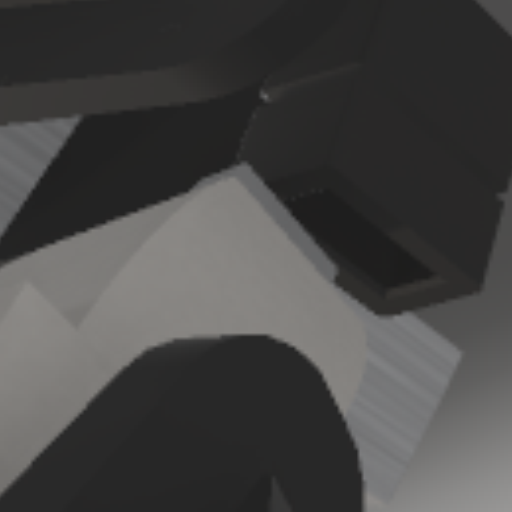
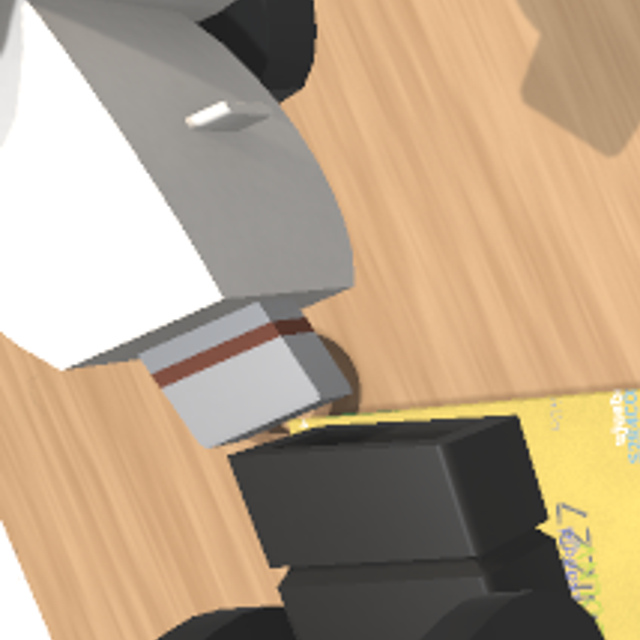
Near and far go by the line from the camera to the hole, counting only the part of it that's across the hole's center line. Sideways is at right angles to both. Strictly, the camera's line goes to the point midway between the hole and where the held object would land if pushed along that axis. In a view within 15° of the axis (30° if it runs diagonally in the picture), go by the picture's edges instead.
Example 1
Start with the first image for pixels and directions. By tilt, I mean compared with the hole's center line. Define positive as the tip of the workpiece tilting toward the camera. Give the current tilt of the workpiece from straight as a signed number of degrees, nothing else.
-15
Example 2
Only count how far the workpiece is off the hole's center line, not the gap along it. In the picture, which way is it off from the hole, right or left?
left
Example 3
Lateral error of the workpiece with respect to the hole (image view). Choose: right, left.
Left
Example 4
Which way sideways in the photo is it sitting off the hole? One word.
left
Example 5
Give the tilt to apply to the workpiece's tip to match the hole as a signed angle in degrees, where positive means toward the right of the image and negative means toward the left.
-12°
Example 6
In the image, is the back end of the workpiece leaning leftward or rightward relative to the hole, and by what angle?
Leftward, 12°
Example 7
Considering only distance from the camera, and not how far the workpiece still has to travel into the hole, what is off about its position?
It is too close to the camera
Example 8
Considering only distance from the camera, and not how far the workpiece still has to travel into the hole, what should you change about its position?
Move it farther from the camera
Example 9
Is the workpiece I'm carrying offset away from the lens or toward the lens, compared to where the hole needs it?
It's offset toward the lens.
